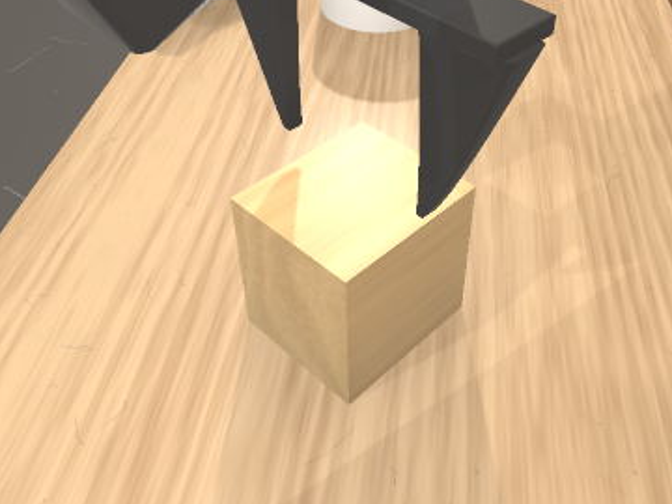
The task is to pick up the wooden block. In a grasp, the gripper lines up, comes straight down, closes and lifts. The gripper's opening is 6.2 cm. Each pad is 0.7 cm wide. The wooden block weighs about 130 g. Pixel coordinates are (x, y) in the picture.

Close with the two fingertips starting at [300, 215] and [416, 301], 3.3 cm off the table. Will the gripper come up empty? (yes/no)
no
